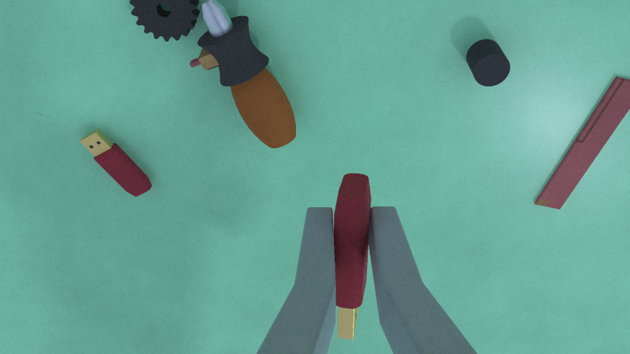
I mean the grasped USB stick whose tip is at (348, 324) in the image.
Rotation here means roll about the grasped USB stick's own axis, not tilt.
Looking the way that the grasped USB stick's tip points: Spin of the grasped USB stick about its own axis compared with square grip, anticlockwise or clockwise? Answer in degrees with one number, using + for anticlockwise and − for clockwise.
-11
